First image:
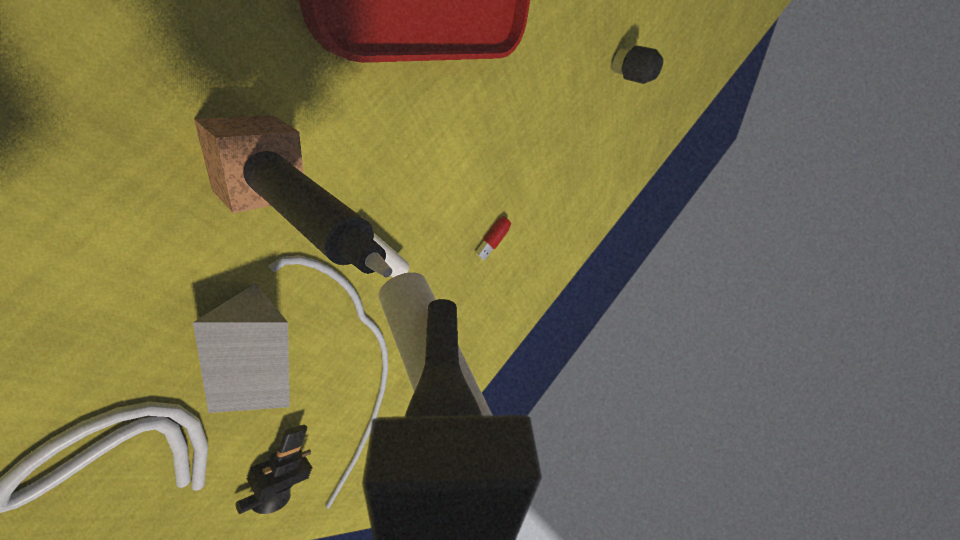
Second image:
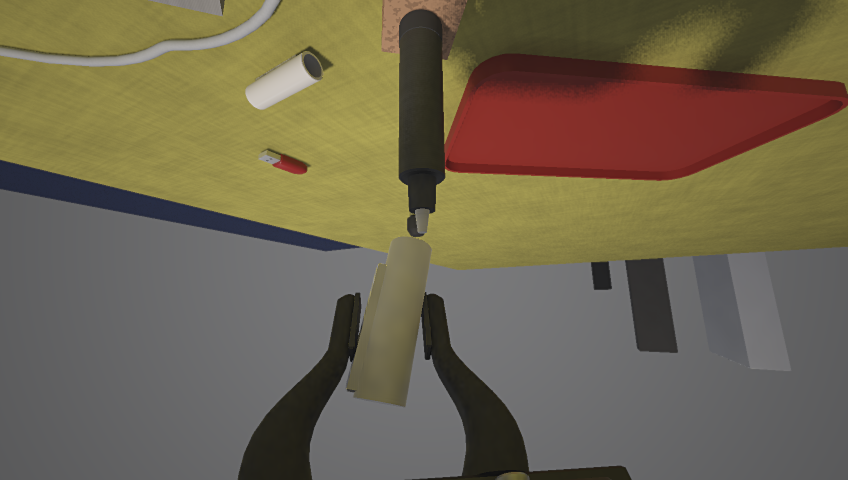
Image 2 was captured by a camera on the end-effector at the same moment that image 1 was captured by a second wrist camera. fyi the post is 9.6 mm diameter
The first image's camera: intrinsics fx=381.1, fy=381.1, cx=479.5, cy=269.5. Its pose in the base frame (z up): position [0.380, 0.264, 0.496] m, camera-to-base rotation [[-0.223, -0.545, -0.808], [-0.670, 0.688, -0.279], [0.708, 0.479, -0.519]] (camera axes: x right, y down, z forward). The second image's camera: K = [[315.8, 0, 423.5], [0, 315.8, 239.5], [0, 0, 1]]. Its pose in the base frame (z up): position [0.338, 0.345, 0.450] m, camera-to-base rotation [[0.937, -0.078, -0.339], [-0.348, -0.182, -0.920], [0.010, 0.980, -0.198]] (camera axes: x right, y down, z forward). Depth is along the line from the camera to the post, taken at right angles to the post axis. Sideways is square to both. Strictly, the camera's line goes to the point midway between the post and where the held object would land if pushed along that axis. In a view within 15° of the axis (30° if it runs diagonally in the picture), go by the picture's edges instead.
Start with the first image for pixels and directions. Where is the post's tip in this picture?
(387, 272)

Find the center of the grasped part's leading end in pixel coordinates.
(402, 288)

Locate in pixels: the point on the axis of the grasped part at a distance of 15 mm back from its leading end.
(422, 334)

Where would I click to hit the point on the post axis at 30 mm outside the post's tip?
(466, 337)

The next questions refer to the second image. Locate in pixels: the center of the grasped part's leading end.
(411, 246)

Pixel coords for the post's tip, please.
(422, 232)

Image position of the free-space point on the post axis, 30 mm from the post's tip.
(423, 330)

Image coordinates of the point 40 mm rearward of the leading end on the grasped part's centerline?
(383, 382)

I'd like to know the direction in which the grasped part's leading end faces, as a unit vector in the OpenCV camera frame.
[0.16, -0.85, 0.50]

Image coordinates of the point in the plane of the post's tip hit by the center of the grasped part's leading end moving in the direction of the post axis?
(411, 233)

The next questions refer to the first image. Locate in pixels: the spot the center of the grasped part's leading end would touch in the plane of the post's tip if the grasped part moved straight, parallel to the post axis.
(393, 280)

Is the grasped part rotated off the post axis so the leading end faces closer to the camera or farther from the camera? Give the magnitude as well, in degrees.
0 deg

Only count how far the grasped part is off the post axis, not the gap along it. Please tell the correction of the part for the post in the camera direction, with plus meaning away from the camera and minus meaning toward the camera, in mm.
-3.6 mm

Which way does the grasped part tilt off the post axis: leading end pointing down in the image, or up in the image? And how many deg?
up, 21 deg

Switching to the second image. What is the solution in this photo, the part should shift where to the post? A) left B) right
B

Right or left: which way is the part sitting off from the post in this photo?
left
